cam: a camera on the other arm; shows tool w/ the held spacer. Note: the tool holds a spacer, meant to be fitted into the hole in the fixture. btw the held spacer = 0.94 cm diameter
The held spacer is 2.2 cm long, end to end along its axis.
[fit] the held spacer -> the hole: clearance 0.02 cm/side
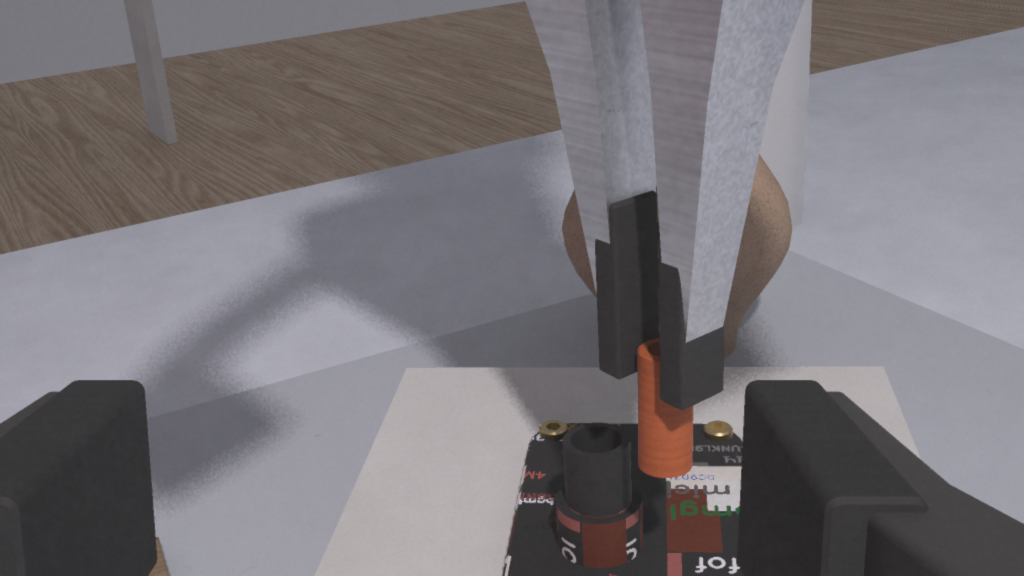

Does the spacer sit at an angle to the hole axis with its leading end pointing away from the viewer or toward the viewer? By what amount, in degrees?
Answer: Toward, 1°
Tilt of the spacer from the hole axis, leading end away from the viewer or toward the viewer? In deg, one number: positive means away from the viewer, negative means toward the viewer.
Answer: -1
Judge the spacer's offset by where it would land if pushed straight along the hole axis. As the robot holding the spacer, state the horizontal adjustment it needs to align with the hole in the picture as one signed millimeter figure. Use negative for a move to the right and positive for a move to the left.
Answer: +12 mm
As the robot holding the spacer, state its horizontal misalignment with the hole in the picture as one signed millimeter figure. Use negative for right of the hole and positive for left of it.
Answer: -12 mm
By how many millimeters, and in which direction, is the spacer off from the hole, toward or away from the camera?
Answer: 15 mm toward the camera
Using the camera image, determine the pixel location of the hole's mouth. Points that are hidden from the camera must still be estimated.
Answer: (596, 439)
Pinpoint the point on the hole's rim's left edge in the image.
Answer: (570, 439)
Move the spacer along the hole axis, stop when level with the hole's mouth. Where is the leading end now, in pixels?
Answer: (665, 483)
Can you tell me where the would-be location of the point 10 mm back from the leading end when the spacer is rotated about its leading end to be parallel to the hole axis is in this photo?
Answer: (664, 413)
